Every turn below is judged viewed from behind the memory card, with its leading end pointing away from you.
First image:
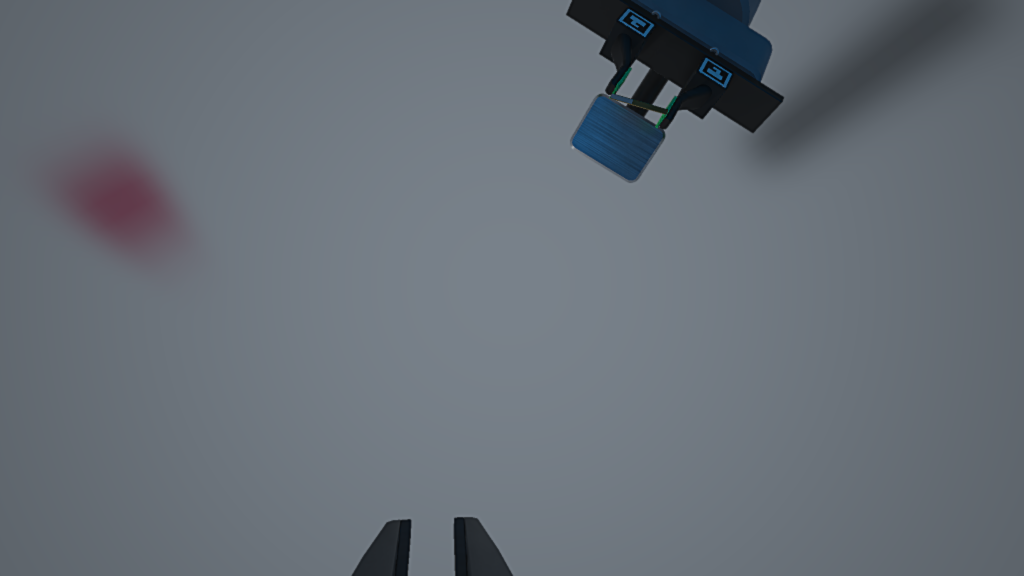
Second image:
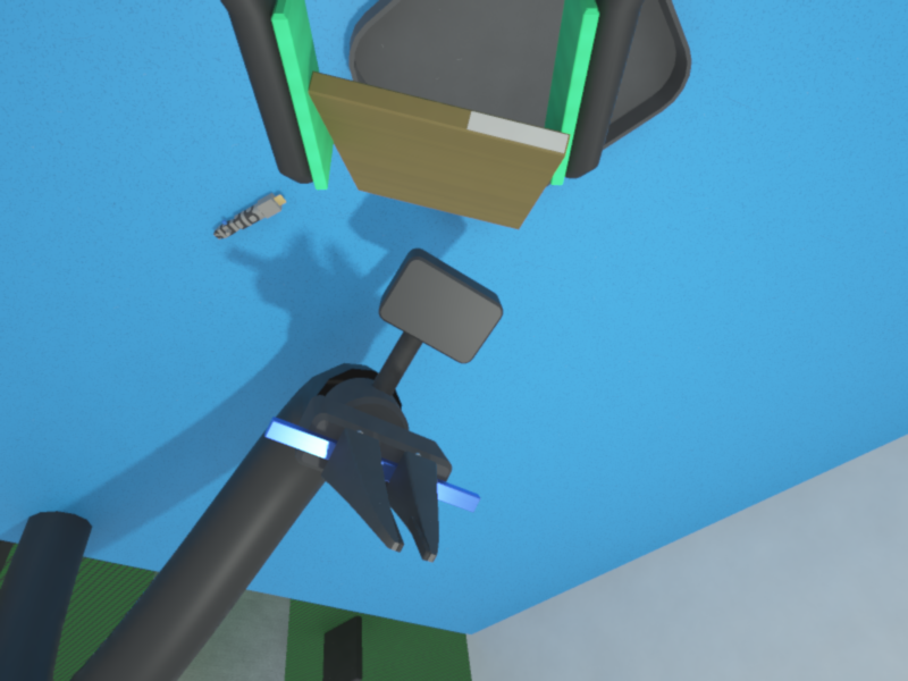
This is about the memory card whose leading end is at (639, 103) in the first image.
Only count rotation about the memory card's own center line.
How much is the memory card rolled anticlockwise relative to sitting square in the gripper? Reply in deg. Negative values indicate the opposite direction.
-15.1

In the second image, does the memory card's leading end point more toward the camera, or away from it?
away
